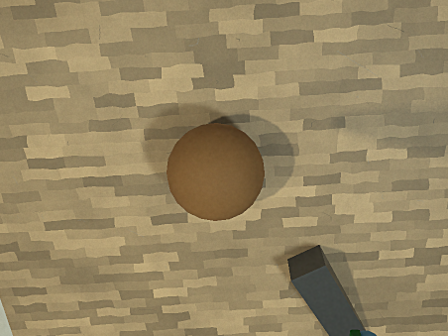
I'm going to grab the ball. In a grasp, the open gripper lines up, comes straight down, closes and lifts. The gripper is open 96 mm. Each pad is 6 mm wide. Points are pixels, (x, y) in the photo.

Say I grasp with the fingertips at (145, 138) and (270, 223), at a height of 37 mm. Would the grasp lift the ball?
Yes
